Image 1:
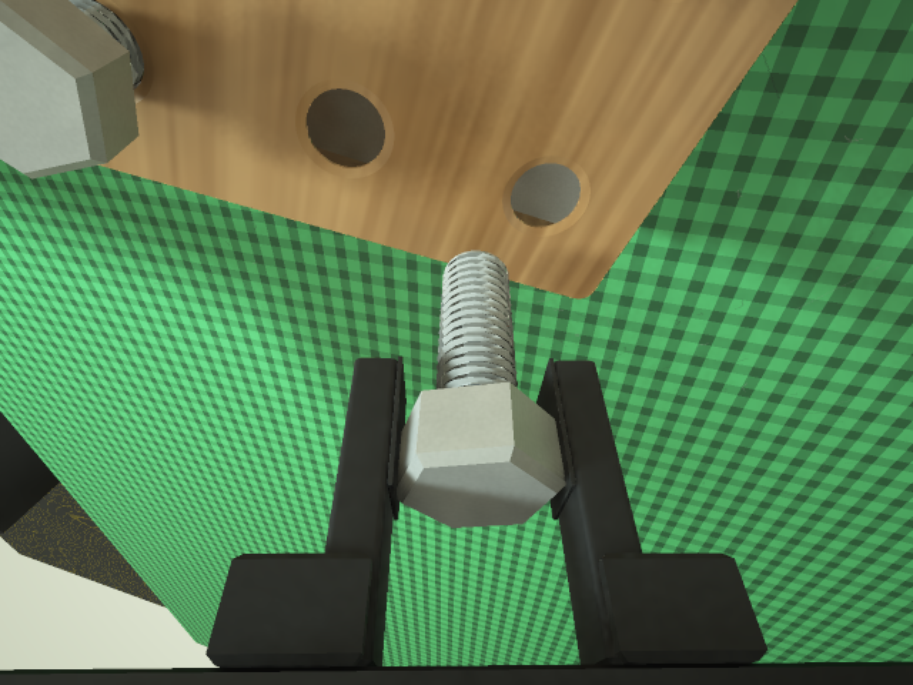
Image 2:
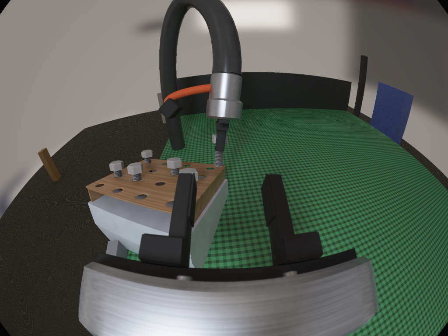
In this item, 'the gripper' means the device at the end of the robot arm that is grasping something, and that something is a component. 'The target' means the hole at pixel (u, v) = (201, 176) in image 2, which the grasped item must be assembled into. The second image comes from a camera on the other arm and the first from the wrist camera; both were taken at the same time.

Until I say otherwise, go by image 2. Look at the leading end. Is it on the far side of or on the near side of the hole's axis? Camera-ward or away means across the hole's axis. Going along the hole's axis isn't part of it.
Far side
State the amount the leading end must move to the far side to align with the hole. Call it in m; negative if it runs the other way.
-0.0280
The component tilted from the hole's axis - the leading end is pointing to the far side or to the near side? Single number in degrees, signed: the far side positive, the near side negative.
+2
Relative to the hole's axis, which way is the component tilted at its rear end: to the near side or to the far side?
Near side
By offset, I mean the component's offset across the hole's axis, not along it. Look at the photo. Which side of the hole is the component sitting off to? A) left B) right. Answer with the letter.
B
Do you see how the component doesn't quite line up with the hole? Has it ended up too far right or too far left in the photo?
It's ended up too far right.
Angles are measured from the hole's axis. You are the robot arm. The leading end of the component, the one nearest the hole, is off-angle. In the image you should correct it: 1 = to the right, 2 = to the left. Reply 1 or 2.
1
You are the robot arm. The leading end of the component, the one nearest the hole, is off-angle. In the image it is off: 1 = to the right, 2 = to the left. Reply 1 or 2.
2
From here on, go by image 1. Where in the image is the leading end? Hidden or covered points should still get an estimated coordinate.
(475, 275)
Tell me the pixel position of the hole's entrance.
(345, 132)
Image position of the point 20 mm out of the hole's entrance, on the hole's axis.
(328, 175)
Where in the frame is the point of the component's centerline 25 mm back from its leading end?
(476, 351)
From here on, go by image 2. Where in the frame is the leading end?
(218, 165)
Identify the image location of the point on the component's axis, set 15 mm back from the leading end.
(219, 157)
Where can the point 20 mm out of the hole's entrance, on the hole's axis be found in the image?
(201, 165)
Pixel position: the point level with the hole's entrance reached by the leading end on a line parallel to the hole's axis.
(218, 170)
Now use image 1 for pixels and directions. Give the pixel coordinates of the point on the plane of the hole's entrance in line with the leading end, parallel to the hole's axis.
(473, 253)
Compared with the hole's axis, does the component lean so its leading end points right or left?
Right
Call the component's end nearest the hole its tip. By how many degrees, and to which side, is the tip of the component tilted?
2° to the right
